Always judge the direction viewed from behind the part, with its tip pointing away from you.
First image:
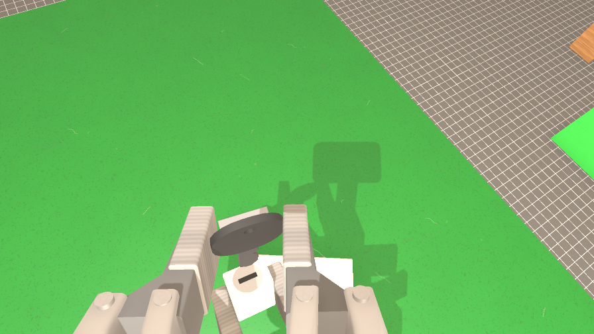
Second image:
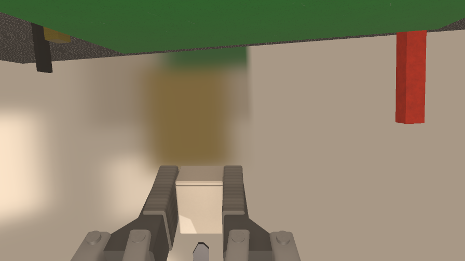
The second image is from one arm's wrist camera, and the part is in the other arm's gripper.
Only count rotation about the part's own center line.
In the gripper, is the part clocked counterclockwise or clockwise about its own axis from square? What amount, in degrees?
counterclockwise, 20°

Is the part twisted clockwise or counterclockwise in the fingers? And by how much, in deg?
counterclockwise, 20°
